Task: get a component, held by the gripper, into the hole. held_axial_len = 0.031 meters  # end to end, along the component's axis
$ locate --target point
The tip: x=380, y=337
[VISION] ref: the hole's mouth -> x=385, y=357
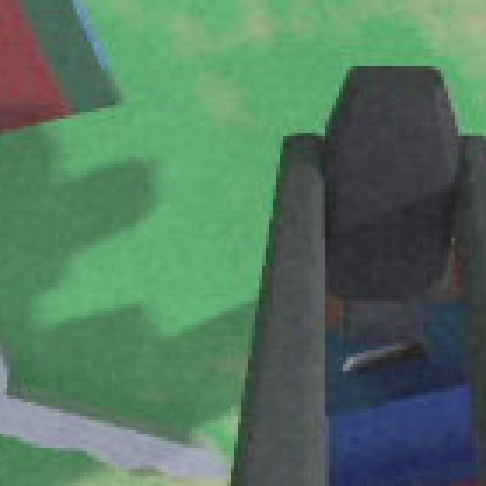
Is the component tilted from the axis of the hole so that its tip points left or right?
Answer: left
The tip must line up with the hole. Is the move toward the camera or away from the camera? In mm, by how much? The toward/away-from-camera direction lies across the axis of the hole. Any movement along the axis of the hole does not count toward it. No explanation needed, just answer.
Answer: toward, 1.2 mm
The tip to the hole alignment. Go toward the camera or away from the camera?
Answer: toward
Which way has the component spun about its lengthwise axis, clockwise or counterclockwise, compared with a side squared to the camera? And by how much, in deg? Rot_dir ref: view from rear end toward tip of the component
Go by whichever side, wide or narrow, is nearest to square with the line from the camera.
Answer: counterclockwise, 4 degrees
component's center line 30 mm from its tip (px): x=394, y=88
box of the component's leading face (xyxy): [339, 328, 422, 347]
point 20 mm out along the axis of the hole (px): x=319, y=210
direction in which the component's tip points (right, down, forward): [-0.01, 0.81, 0.59]
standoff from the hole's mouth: 1.5 mm
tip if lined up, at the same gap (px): x=381, y=346
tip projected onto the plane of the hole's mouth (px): x=385, y=348
